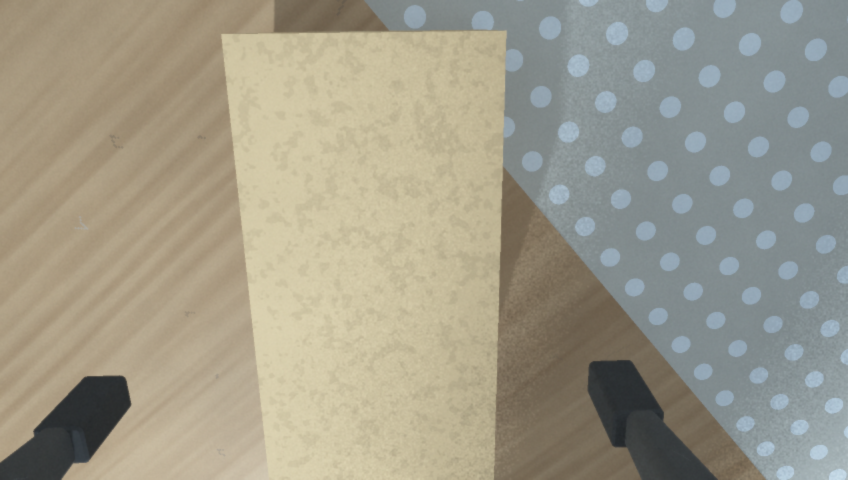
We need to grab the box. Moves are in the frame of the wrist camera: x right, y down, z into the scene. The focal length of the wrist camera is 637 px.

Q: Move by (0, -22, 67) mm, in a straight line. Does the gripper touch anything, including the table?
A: No.

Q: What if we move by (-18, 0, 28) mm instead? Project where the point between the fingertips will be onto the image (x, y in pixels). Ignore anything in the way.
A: (296, 358)
